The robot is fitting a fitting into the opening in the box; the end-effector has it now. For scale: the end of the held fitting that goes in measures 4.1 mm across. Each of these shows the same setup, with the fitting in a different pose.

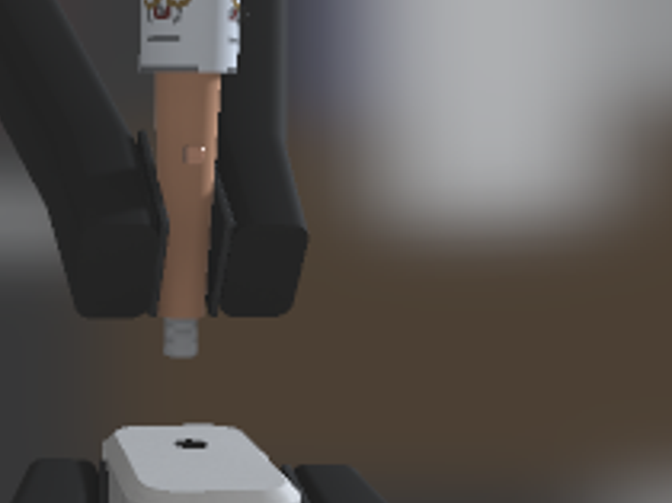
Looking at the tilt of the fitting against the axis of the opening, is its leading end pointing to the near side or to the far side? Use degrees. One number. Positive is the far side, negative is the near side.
+0.6
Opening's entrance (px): (191, 444)
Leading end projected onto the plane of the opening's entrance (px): (176, 444)
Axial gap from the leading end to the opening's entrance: 12 mm

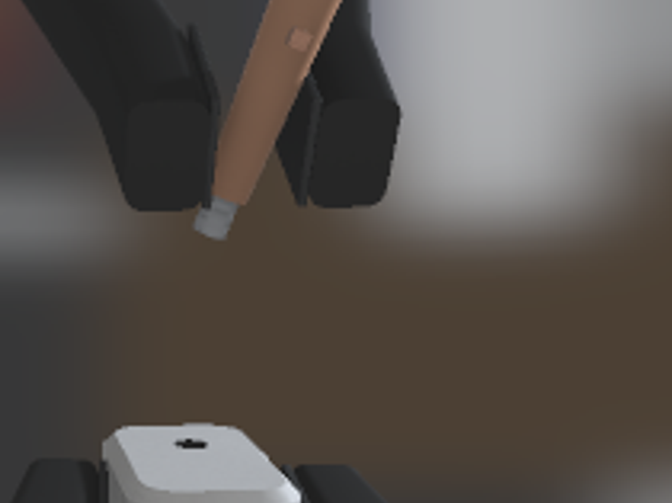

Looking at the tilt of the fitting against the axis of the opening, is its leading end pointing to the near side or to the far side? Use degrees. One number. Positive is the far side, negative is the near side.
+7.1
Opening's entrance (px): (191, 444)
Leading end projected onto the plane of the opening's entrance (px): (200, 450)
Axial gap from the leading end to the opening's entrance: 27 mm

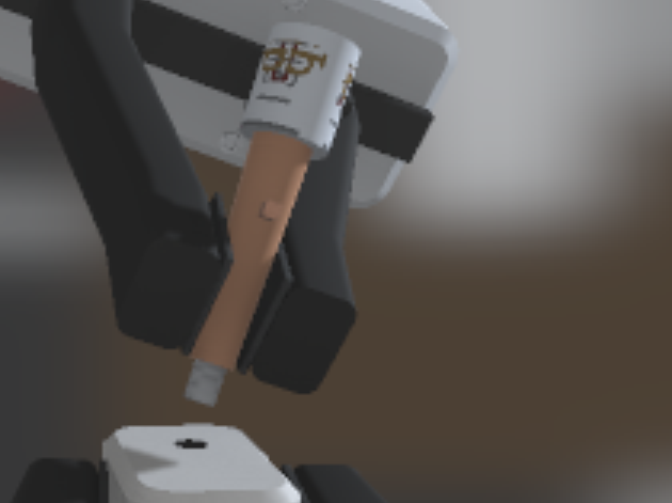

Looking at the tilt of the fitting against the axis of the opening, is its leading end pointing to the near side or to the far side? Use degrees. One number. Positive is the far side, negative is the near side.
-14.2
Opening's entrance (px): (191, 444)
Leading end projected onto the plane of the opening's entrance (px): (197, 447)
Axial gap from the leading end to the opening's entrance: 6 mm

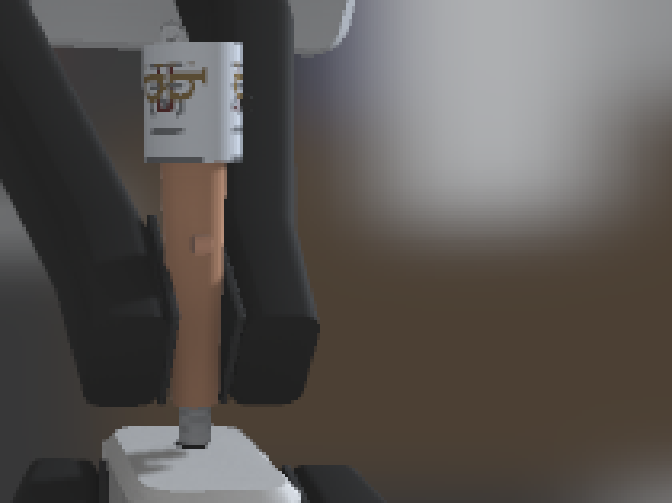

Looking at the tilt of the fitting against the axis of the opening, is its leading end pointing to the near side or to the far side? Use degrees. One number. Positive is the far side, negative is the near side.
-0.7
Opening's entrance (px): (191, 444)
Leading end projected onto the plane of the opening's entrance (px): (195, 450)
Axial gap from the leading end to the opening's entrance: 1 mm
